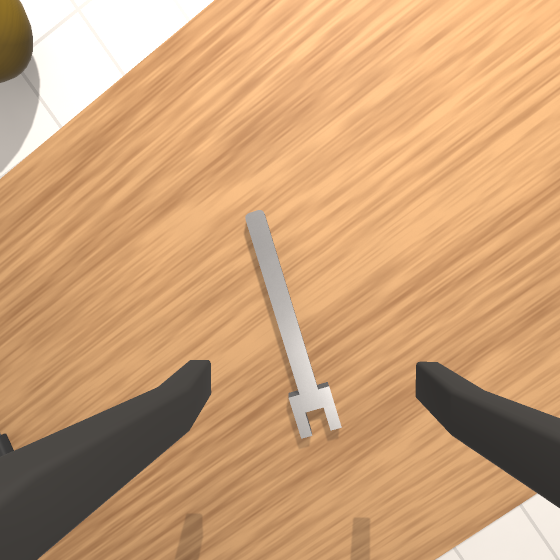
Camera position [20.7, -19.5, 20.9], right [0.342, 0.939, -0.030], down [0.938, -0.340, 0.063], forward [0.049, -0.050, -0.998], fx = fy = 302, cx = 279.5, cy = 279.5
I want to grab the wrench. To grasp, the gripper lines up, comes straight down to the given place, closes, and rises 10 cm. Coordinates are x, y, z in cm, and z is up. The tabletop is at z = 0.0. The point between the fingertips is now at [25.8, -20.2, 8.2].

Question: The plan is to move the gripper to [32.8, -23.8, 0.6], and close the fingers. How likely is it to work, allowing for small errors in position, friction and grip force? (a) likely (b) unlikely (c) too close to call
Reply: b

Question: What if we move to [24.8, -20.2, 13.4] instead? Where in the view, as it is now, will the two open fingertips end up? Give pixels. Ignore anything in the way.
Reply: [146, 421] and [489, 426]

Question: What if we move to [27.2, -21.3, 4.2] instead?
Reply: [220, 379] and [375, 380]

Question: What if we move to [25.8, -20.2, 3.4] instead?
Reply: [231, 346] and [381, 347]

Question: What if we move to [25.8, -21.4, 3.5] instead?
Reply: [213, 353] and [362, 354]
